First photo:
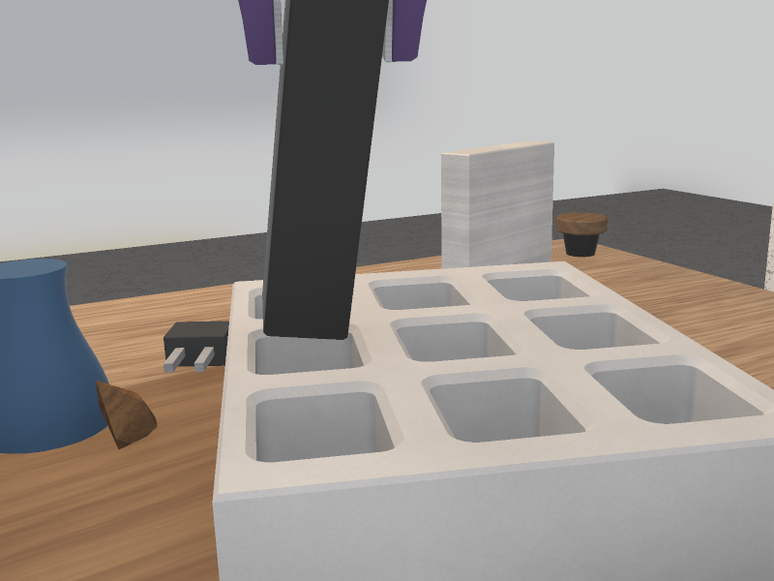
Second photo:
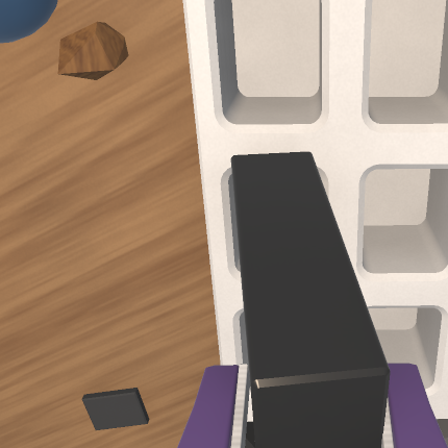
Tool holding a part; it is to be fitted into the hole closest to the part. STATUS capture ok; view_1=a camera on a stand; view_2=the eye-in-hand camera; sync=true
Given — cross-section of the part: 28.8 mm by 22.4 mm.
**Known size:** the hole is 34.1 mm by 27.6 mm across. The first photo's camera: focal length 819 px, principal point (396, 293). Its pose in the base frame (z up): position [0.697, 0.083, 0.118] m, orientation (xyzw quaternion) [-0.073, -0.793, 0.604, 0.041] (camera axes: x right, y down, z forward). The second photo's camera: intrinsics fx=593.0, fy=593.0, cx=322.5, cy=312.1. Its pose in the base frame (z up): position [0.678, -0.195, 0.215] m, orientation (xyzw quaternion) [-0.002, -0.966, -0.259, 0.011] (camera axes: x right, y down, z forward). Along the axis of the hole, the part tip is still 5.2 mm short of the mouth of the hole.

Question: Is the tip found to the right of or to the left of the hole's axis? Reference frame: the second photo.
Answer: left

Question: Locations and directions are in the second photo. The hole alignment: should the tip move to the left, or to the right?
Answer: right

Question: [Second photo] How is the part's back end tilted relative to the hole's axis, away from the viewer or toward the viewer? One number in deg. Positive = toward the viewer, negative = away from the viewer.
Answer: -6

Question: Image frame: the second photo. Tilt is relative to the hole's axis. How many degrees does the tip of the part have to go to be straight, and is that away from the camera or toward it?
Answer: 6°, away from the camera

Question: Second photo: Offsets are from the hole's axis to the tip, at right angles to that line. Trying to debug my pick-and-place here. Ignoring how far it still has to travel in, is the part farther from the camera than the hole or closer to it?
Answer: Closer

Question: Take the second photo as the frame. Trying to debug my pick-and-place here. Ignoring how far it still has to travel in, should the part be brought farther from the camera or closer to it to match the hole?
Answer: Farther

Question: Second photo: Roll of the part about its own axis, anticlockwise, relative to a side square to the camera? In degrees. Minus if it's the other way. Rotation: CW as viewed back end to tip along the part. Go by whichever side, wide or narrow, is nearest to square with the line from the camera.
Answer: -8

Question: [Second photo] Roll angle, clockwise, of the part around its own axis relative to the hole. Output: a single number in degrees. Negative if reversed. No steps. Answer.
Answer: 0
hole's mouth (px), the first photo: (306, 346)
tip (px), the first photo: (302, 317)
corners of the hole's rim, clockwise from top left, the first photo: (254, 331), (350, 324), (366, 364), (255, 373)
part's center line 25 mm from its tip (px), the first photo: (311, 232)
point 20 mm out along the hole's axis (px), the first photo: (302, 274)
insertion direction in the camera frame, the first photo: [0.02, 0.96, 0.27]
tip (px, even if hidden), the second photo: (273, 199)
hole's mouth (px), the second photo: (276, 226)
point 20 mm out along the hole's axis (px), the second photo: (273, 254)
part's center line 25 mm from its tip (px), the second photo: (282, 244)
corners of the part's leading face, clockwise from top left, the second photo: (233, 157), (308, 153), (309, 238), (241, 242)
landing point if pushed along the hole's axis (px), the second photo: (274, 193)
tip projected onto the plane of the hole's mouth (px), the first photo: (303, 334)
